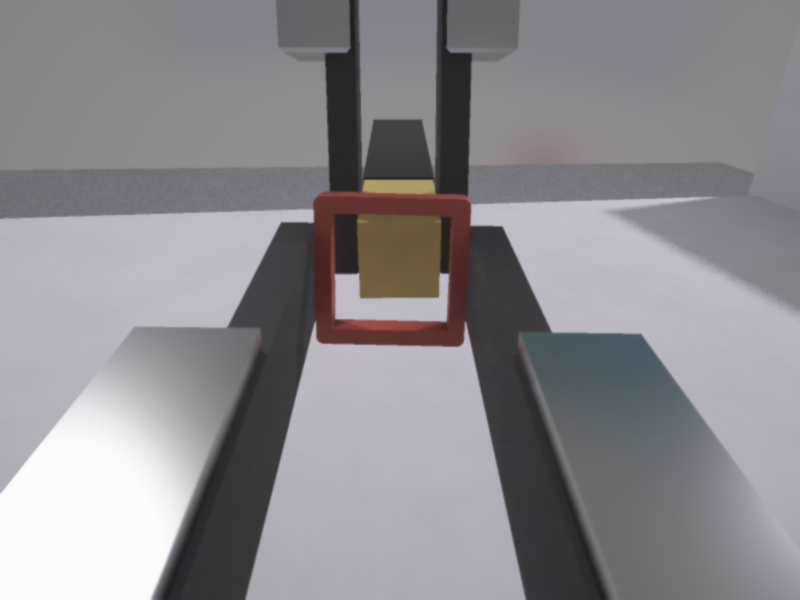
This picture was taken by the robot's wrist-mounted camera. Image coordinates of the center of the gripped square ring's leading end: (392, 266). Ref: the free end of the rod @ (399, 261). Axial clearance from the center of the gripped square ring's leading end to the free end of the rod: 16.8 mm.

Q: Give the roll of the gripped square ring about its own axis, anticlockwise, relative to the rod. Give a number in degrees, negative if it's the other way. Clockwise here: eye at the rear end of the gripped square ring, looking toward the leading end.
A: -1
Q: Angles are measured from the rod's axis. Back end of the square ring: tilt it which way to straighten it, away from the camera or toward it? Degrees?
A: Away from the camera, 8°
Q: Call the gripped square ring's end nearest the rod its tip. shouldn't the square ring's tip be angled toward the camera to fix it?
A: yes
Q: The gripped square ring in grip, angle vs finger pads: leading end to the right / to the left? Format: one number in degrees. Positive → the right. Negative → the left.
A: 1
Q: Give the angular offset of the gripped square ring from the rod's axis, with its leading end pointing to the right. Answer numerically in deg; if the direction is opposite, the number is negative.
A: 1
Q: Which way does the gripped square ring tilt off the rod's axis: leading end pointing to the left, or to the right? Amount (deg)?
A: 1° right
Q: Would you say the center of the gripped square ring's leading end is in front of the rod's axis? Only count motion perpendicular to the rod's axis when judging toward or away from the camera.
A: Yes
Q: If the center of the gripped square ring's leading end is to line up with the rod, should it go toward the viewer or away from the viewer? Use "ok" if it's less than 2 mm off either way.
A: Away
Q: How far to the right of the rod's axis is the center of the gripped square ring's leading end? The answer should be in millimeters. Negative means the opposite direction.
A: -1.9
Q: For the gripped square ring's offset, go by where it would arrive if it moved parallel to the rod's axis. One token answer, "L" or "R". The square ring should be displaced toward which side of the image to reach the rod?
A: R
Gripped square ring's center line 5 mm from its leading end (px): (391, 271)
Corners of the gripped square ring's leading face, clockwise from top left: (317, 191), (469, 194), (461, 336), (320, 333)
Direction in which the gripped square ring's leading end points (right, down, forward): [0.00, -0.31, 0.95]
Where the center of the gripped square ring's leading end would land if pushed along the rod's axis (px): (392, 241)
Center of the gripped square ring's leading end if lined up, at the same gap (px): (399, 287)
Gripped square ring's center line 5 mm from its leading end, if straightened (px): (391, 274)
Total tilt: 8°
